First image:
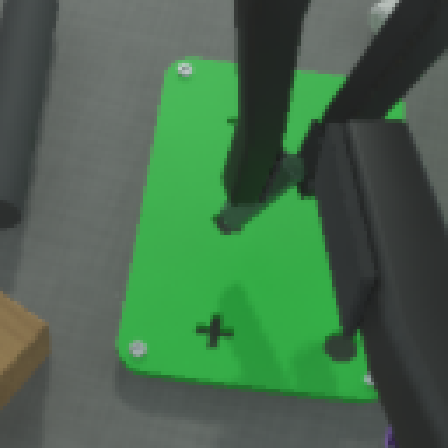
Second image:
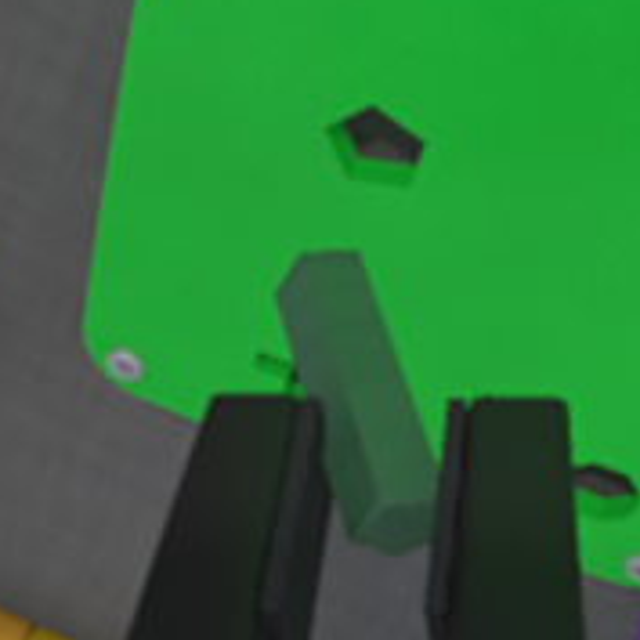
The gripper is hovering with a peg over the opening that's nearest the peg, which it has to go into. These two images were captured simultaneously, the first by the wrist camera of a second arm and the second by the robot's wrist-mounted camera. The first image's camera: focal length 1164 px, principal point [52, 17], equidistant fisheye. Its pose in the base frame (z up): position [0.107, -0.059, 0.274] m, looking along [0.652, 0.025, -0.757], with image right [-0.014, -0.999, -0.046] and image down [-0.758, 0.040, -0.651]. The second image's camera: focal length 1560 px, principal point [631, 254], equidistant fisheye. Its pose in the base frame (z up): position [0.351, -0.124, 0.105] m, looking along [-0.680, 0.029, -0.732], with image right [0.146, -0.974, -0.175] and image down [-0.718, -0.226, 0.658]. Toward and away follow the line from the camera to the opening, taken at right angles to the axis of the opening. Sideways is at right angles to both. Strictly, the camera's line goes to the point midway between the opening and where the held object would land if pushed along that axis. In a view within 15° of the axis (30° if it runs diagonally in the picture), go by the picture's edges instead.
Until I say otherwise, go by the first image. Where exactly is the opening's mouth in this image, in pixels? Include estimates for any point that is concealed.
[229, 220]

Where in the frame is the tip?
[230, 216]

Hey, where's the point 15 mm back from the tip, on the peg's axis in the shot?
[265, 188]

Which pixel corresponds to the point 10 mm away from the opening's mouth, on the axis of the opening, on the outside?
[232, 201]

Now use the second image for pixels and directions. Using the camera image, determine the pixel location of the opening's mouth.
[375, 148]

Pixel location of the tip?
[321, 276]

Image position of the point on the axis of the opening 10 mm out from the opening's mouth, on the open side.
[340, 223]

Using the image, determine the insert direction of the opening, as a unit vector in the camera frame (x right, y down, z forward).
[0.17, -0.66, 0.73]

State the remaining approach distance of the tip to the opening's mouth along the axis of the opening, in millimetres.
11.2 mm

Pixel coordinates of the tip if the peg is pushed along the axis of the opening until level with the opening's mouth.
[361, 192]

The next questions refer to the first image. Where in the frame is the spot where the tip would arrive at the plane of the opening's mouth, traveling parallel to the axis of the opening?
[227, 238]

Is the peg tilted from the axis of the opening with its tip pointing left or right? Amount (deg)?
30 deg left

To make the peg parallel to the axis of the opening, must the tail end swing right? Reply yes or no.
No

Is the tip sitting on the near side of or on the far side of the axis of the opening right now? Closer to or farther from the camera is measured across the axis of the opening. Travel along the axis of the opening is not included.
Near side

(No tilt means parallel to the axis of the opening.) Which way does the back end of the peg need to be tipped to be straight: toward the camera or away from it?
The back end needs to be tipped toward the camera.

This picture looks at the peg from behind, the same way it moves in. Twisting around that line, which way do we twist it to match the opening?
Clockwise.
